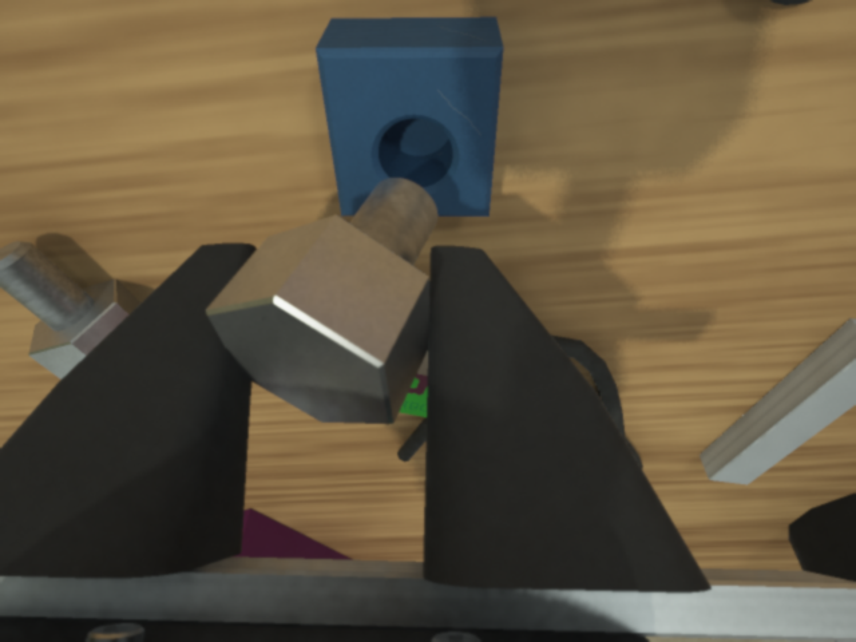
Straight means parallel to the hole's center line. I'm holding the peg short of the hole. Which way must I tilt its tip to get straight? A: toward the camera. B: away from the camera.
B
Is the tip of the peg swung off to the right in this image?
Yes.
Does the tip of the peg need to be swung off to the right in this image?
No.
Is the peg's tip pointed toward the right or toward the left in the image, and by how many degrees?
Toward the right, 19°
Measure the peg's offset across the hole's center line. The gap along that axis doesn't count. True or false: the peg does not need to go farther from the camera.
True
